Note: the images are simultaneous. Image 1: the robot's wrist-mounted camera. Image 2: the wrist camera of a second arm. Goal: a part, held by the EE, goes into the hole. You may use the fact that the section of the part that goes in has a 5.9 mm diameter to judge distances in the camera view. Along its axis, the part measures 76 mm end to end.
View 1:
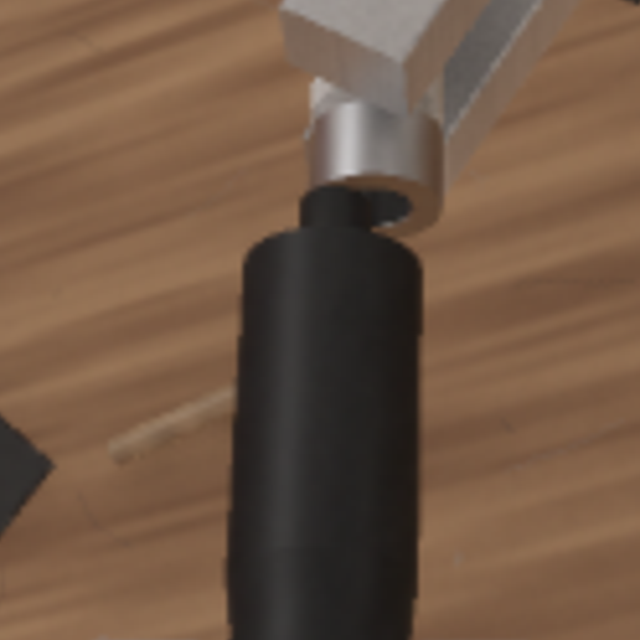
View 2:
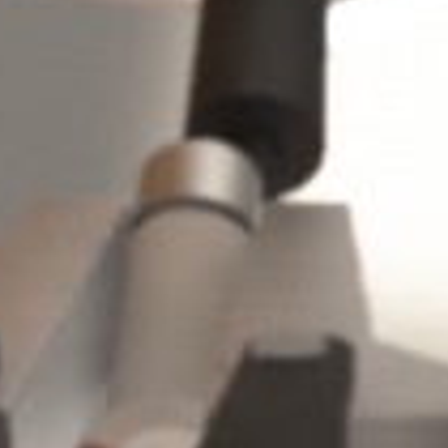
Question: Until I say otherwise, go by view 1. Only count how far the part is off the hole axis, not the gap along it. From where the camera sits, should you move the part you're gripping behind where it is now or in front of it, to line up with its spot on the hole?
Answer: Behind

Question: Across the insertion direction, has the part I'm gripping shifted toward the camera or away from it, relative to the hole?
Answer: It has shifted toward the camera.

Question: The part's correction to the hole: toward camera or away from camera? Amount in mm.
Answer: Away from camera, 4 mm.

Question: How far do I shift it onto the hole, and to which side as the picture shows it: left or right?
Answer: 3 mm to the right

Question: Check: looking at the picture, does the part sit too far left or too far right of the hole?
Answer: Too far left
